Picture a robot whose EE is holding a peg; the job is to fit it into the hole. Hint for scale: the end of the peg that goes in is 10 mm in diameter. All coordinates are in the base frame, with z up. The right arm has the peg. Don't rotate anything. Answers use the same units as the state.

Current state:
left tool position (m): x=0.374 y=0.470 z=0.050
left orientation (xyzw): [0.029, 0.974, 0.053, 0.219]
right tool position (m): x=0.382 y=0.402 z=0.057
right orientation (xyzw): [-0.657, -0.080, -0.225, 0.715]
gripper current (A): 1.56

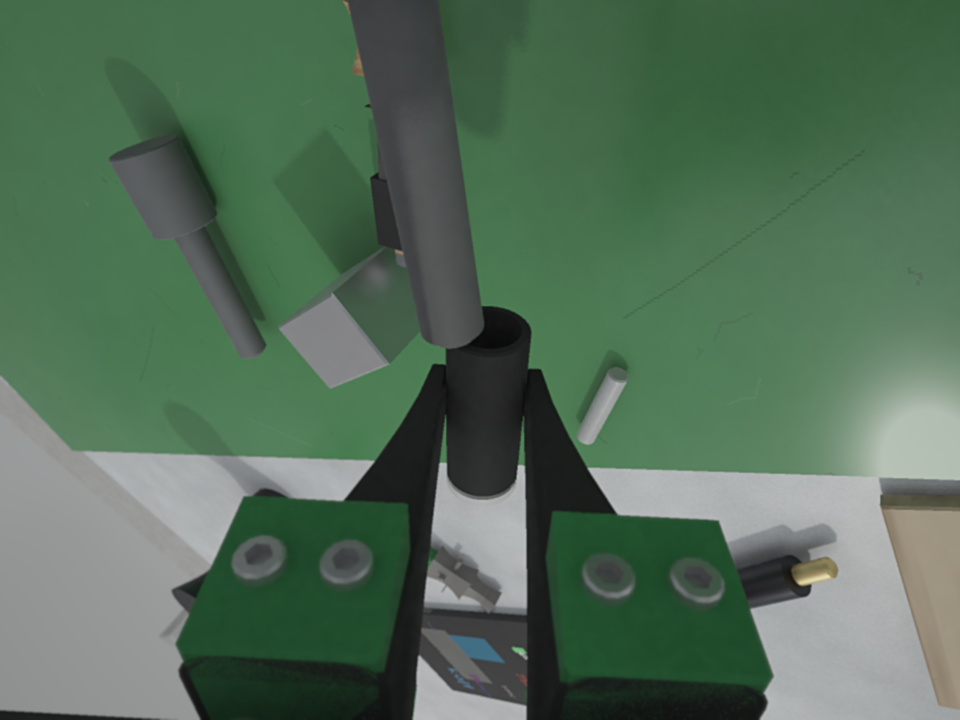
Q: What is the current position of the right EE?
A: x=0.382 y=0.402 z=0.057
